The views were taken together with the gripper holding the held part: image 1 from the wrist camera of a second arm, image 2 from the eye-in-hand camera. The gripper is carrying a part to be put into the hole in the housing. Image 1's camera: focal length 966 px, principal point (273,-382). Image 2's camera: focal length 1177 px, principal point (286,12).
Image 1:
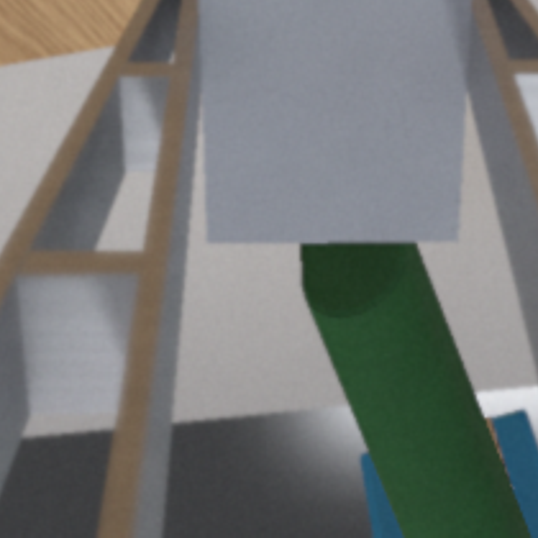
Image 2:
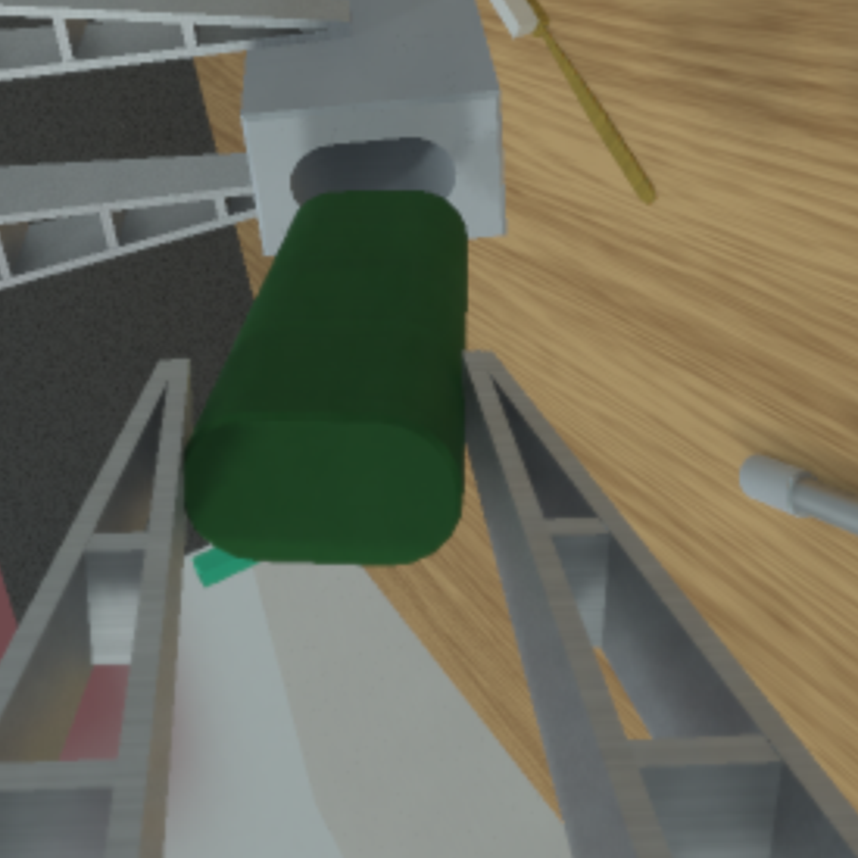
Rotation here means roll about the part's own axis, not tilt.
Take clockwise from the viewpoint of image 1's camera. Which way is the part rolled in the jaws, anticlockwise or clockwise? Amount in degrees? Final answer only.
3° clockwise
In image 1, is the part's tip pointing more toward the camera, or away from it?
Toward
